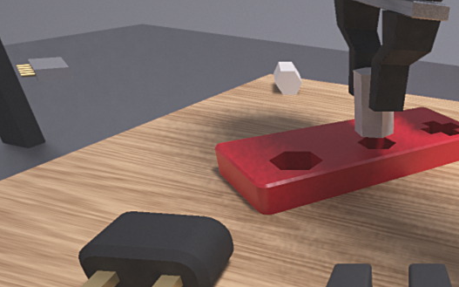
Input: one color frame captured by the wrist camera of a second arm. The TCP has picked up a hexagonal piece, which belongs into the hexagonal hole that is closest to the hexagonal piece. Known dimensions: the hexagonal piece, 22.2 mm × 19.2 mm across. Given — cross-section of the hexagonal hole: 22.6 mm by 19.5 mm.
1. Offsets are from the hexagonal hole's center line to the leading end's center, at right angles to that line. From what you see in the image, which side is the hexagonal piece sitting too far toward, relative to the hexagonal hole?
The left
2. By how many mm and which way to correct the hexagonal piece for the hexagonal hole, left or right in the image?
1.7 mm right
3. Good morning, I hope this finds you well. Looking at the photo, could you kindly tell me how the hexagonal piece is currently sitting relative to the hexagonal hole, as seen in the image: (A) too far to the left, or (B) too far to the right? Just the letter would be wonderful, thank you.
A
